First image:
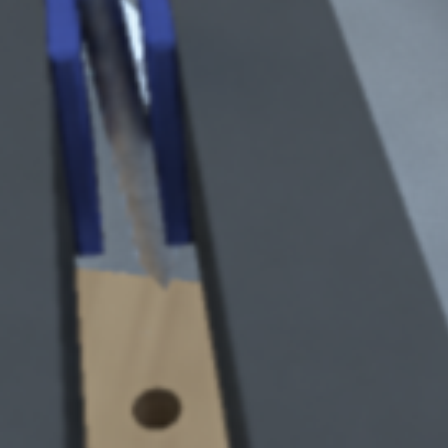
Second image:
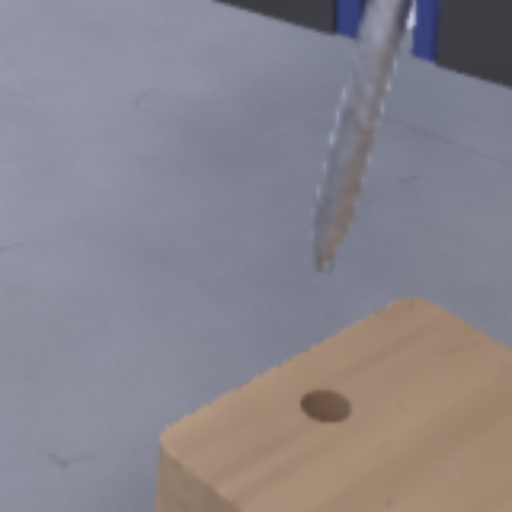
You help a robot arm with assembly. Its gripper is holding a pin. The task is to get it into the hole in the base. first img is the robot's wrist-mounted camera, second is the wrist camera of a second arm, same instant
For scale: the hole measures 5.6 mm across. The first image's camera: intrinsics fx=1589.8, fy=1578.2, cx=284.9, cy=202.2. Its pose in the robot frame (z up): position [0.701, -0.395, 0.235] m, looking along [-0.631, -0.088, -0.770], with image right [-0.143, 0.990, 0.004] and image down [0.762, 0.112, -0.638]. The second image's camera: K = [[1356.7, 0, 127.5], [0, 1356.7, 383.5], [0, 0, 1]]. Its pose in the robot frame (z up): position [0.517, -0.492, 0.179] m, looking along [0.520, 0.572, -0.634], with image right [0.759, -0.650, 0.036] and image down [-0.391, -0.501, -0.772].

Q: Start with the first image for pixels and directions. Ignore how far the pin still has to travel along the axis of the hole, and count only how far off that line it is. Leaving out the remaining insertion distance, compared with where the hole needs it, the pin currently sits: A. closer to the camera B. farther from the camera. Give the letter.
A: B
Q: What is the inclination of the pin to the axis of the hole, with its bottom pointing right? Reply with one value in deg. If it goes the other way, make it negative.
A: 4
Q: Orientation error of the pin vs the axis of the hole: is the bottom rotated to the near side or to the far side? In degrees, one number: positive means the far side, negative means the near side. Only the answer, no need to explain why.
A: 3
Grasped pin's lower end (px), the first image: (164, 287)
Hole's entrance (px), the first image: (156, 408)
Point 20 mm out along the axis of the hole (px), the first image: (145, 303)
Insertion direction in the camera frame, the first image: [0.00, 0.64, 0.77]
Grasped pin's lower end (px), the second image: (318, 270)
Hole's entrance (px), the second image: (326, 406)
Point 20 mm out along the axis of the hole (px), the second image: (352, 253)
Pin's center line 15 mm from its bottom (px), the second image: (353, 138)
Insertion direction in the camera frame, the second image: [-0.04, 0.77, 0.63]
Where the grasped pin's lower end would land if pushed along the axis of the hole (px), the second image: (296, 412)
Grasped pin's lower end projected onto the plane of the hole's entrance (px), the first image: (173, 385)
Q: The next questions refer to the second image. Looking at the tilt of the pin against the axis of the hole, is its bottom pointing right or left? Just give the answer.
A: Left
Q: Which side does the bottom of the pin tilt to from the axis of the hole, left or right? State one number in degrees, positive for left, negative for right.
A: 5
